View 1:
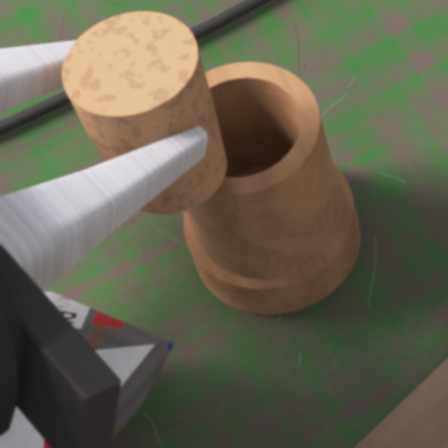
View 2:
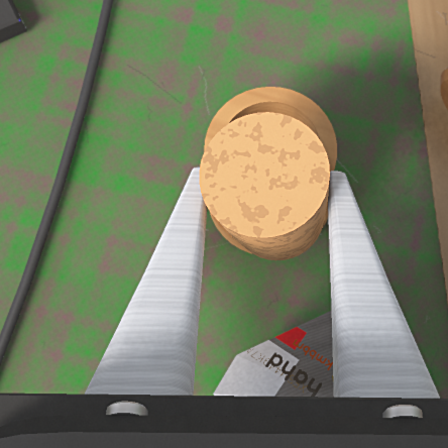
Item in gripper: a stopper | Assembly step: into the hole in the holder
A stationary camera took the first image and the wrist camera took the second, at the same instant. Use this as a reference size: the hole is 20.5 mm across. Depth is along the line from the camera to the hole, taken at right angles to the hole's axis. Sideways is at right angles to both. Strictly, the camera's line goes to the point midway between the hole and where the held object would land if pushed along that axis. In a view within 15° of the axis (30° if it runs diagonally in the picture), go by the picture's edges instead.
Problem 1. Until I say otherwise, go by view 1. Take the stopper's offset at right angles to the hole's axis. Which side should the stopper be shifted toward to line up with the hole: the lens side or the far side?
the far side
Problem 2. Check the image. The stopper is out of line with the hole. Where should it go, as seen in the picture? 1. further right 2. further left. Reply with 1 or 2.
1
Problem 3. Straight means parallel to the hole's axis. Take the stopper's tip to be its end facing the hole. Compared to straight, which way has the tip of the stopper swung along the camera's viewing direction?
Toward the camera
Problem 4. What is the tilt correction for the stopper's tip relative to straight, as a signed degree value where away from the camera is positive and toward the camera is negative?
+5.7°
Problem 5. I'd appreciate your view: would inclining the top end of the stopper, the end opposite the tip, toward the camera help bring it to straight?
Yes
